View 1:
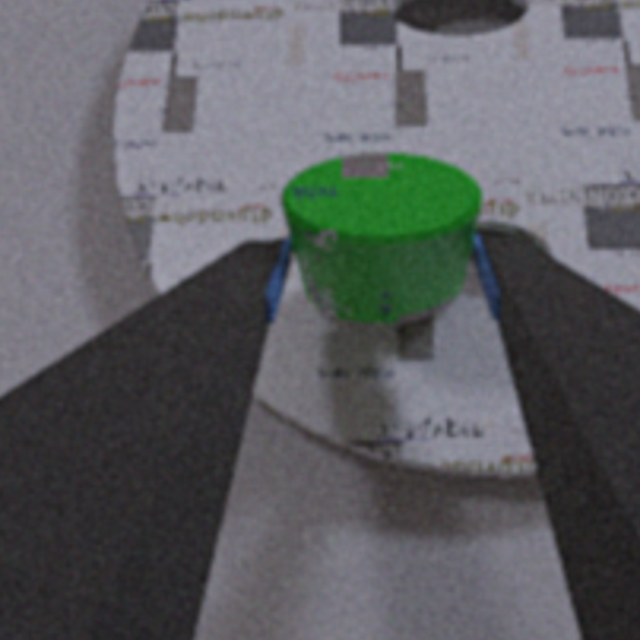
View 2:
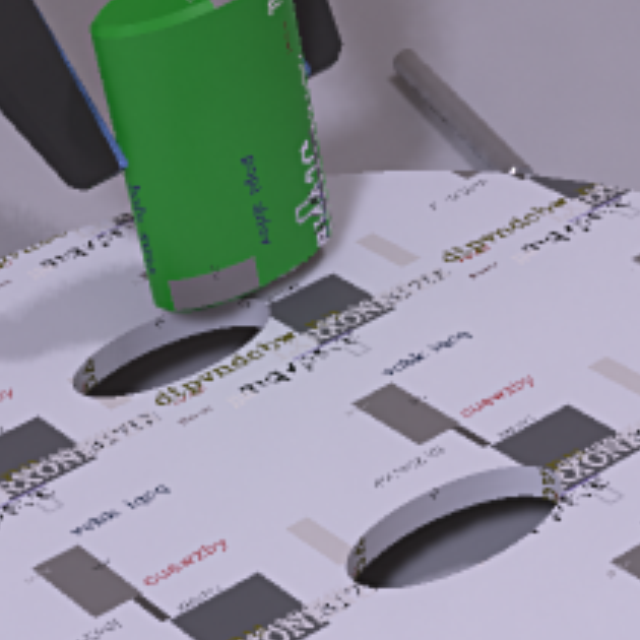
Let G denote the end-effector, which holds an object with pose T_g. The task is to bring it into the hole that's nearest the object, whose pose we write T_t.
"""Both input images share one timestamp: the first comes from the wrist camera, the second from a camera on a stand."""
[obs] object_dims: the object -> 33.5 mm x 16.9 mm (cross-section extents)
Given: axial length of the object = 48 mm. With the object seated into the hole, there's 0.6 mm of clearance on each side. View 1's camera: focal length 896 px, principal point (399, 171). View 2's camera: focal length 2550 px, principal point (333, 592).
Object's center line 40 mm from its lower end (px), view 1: (382, 213)
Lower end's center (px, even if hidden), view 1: (383, 286)

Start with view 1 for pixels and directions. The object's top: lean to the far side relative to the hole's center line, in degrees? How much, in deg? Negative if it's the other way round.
-1
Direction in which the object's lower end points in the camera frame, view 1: [-0.01, 0.43, 0.90]

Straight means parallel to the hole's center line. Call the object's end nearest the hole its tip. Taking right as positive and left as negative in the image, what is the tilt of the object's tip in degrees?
-3°
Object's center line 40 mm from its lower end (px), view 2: (197, 34)
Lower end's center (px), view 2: (245, 267)
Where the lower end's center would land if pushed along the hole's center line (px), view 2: (247, 282)
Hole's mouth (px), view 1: (472, 257)

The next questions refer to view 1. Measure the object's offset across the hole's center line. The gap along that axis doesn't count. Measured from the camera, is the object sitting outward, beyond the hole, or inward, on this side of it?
Inward

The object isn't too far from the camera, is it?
No, it isn't.
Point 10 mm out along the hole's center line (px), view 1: (474, 240)
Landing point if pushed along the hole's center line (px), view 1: (383, 290)
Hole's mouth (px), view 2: (172, 346)

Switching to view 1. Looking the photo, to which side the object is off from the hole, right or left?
Left
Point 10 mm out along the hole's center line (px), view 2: (162, 289)
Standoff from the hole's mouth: 2.6 mm
